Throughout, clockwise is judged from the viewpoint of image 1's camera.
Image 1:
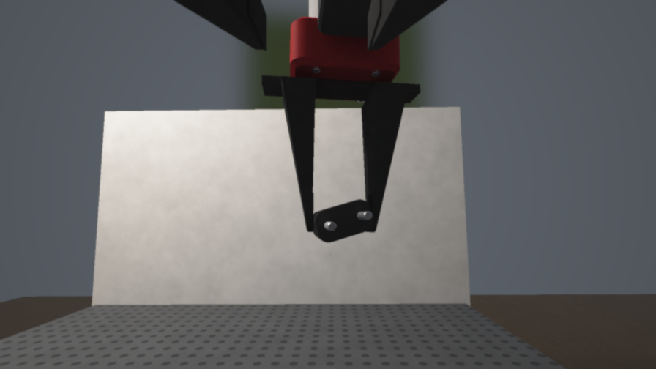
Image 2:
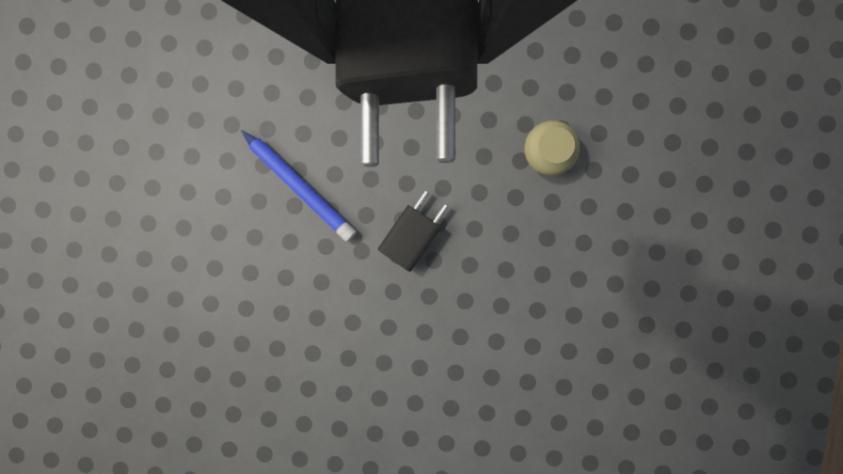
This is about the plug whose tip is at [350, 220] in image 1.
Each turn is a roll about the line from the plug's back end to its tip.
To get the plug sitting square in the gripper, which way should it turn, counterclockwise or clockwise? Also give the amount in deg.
17 degrees clockwise
